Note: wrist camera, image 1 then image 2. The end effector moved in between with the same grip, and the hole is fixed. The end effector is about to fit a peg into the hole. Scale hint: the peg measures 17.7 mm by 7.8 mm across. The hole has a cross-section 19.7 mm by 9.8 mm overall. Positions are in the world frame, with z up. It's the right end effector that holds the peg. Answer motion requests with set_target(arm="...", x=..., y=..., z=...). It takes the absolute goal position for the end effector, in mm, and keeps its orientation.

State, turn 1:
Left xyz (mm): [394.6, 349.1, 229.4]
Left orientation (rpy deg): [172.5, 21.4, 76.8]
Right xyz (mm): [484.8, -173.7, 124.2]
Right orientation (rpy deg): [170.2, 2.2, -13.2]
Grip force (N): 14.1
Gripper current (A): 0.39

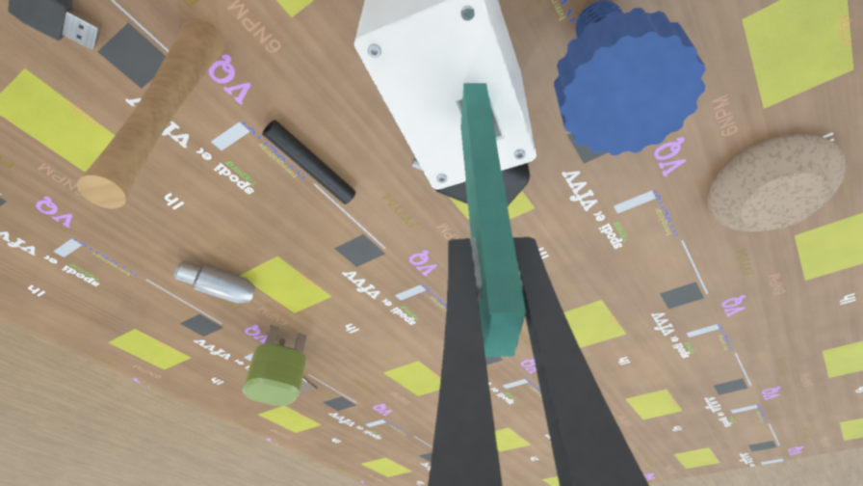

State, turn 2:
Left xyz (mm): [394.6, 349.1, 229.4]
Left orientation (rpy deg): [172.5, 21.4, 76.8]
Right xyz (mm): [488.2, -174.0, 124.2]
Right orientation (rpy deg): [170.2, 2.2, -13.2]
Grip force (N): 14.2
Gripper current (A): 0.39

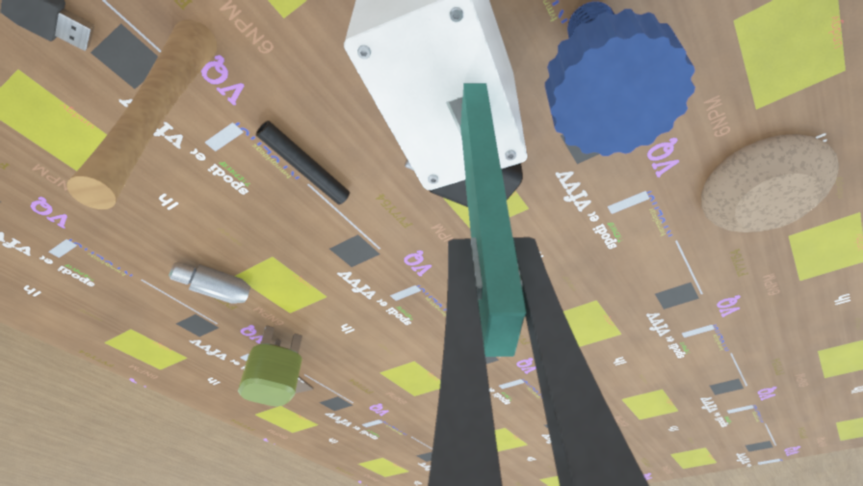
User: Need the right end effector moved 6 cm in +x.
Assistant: set_target(arm="right", x=548.2, y=-174.0, z=124.2)

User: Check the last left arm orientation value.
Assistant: [172.5, 21.4, 76.8]
